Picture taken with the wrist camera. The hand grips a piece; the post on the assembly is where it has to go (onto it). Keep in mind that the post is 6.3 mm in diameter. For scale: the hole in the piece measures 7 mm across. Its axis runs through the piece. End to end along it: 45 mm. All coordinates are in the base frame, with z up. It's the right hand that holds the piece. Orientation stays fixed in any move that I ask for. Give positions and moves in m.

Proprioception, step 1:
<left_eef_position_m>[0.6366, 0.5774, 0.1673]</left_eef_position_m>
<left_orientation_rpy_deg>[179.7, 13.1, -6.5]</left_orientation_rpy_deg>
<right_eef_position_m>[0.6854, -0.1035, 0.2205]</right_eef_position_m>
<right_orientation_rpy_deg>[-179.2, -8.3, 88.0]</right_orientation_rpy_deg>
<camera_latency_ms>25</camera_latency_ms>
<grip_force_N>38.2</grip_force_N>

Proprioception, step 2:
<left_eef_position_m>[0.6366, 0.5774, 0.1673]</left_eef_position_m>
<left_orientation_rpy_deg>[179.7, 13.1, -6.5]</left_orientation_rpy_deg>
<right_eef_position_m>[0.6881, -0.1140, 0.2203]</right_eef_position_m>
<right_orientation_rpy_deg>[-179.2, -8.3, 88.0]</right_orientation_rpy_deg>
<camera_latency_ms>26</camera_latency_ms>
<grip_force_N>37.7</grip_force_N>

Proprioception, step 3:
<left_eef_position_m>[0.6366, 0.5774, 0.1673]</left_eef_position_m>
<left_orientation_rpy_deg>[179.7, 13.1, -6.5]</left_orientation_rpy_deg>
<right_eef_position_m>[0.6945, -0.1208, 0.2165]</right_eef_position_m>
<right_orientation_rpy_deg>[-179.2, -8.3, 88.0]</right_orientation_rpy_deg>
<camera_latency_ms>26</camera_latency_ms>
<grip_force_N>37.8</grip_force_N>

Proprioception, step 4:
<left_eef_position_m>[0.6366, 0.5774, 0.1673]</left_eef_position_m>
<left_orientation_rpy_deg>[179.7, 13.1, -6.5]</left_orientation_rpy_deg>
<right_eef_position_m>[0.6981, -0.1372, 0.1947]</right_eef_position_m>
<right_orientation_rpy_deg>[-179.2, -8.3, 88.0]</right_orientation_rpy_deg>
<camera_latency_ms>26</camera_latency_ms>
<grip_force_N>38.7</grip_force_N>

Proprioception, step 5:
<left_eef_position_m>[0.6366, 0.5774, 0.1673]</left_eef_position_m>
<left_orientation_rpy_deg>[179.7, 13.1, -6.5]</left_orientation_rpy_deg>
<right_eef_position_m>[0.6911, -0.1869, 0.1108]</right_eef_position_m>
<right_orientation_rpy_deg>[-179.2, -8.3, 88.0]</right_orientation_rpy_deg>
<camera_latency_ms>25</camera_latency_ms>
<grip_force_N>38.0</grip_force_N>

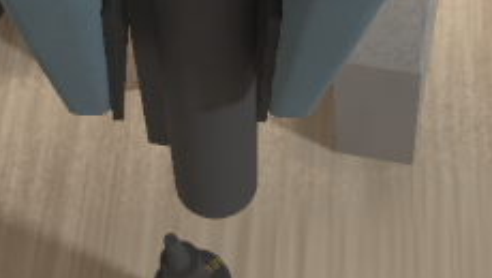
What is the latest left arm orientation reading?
[179.7, 13.1, -6.5]

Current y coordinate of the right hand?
-0.1869
